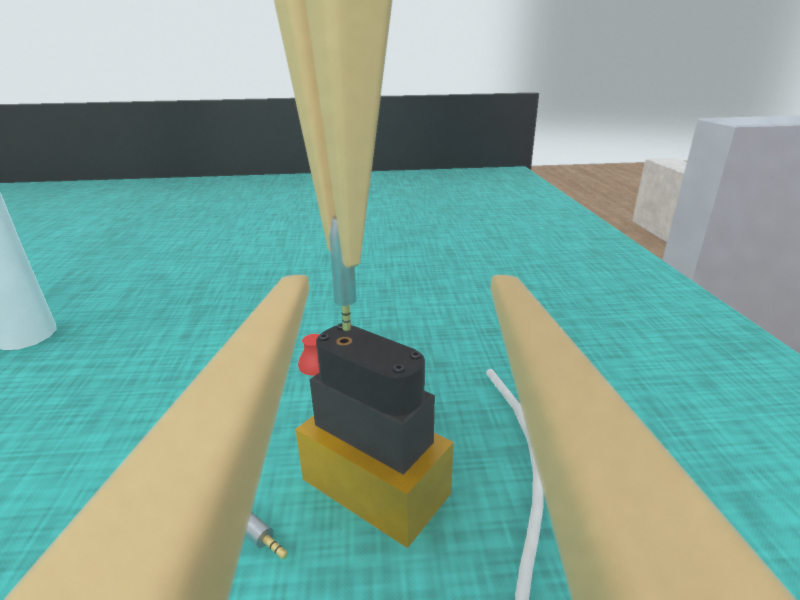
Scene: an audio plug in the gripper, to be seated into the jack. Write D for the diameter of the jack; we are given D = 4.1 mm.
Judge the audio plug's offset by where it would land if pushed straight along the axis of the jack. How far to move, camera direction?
4.4 mm away from the camera.

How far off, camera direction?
4.4 mm too close to the camera.

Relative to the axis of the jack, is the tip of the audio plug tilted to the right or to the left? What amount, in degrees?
left, 1°

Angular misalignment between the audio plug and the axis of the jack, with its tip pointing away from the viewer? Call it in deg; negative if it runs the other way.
2

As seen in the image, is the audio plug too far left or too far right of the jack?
Too far right

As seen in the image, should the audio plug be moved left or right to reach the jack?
Left

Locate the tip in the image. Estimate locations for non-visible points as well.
(346, 329)

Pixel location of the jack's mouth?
(344, 341)

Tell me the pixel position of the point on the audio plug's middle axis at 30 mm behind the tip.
(343, 264)

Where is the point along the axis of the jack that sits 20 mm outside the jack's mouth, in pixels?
(341, 300)

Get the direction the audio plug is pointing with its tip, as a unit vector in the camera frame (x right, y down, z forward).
[0.00, 0.87, 0.49]

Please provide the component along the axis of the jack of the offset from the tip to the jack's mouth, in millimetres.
8.3 mm

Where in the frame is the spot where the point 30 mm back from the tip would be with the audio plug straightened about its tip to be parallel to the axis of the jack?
(342, 263)
